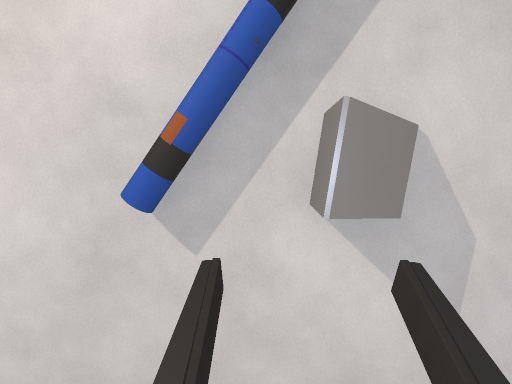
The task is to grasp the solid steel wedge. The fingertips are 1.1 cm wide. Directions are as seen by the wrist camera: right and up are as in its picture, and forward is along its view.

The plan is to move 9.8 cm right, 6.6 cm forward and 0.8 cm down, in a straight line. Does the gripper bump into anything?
Yes.

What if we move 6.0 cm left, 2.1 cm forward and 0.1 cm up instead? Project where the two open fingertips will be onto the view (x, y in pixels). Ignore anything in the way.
[45, 254] and [177, 255]
